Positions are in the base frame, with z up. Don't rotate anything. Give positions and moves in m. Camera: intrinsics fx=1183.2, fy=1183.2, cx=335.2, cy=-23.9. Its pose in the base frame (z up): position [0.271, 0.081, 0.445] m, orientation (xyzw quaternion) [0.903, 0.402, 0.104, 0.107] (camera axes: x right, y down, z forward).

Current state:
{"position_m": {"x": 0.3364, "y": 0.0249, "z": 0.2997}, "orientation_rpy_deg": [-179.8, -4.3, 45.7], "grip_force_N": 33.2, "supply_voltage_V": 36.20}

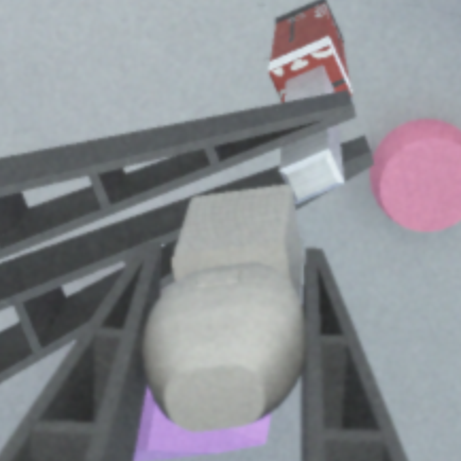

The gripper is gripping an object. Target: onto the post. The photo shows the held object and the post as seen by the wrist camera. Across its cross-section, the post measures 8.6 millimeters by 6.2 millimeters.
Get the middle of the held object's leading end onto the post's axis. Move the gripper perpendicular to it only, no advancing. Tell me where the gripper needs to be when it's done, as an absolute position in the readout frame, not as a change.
{"x": 0.3393, "y": 0.0353, "z": 0.2997}
